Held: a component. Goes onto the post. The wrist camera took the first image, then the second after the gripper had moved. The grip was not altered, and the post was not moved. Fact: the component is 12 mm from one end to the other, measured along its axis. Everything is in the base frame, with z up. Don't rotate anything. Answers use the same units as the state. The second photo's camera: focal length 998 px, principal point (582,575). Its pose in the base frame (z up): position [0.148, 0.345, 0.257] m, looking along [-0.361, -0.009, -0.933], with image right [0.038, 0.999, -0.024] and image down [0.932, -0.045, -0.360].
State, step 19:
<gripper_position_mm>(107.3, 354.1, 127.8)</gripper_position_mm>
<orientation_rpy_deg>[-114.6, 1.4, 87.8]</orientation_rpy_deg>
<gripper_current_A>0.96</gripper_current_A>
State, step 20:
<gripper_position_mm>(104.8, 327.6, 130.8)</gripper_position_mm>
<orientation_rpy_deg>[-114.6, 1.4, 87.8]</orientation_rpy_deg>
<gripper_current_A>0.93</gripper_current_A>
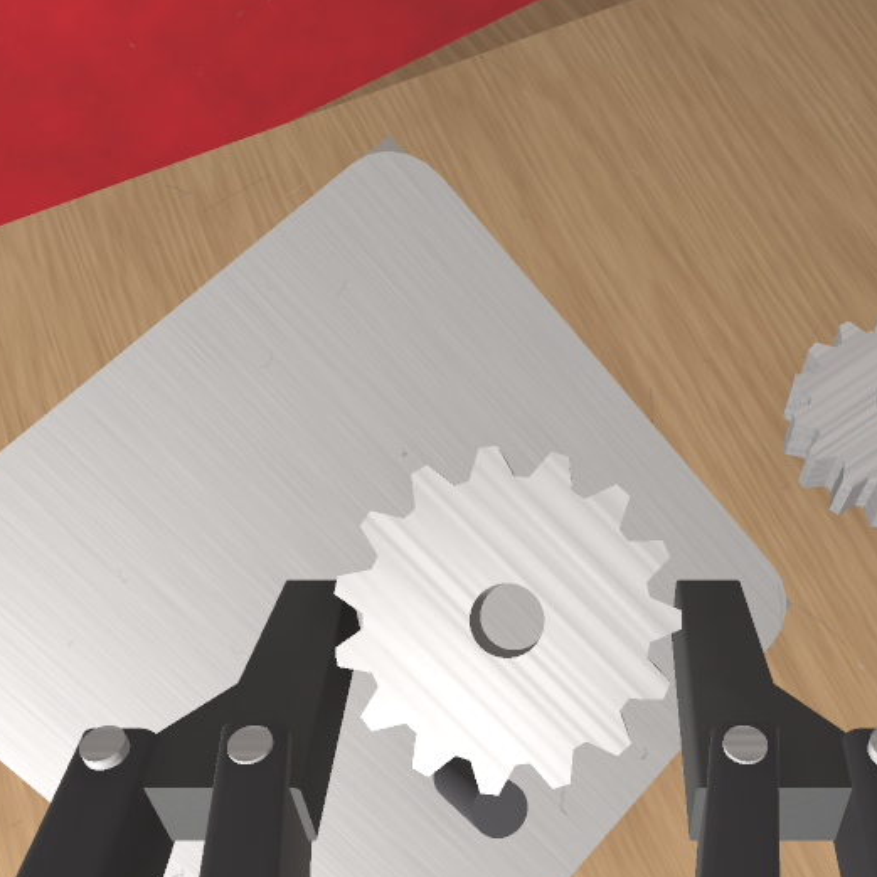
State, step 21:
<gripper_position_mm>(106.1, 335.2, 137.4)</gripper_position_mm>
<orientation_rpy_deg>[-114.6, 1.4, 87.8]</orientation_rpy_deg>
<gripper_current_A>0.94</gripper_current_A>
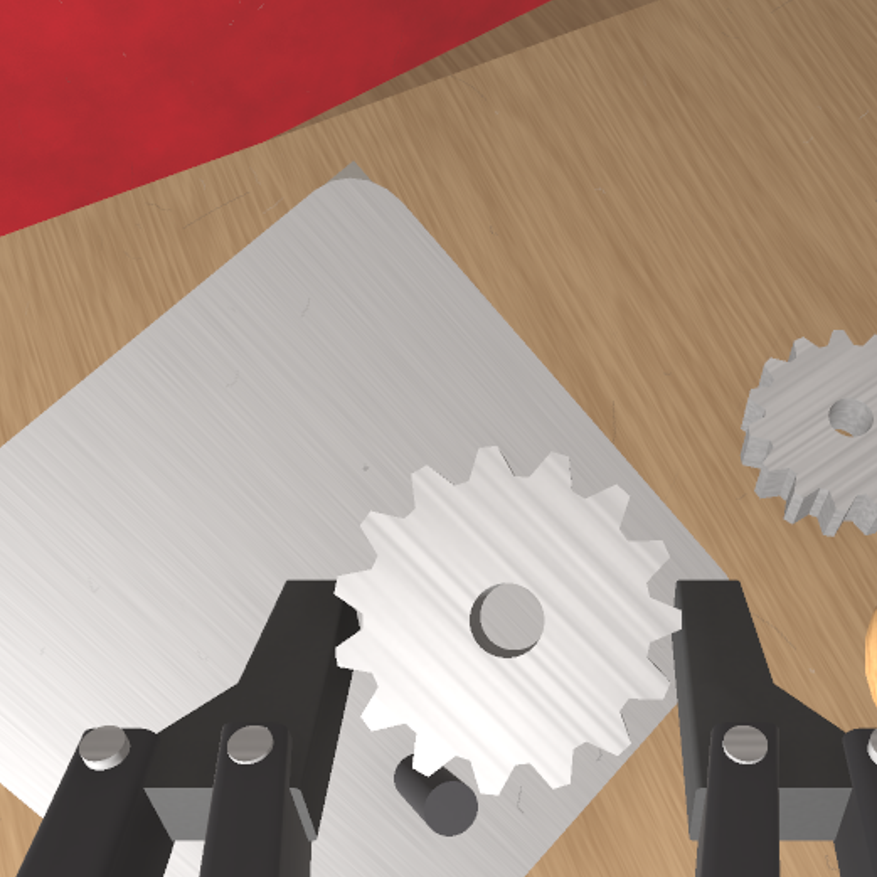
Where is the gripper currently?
(106.1, 335.2, 137.4)
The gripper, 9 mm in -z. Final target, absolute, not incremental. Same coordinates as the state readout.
(106.1, 335.2, 128.4)
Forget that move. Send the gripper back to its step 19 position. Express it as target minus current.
(1.2, 18.9, -9.6)
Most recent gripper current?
0.94 A
